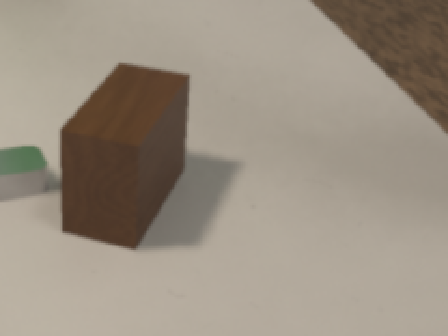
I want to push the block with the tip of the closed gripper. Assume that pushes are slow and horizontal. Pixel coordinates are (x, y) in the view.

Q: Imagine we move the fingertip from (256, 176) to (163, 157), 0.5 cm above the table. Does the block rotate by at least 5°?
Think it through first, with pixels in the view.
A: In the view, it goes mostly left.
The center of mass is at (127, 151). Projected to the push's height, it's at (126, 190).
The push's line passes above the center of mass.
Pushing left, above the center of mass, turns it counterclockwise.
Answer: Yes.
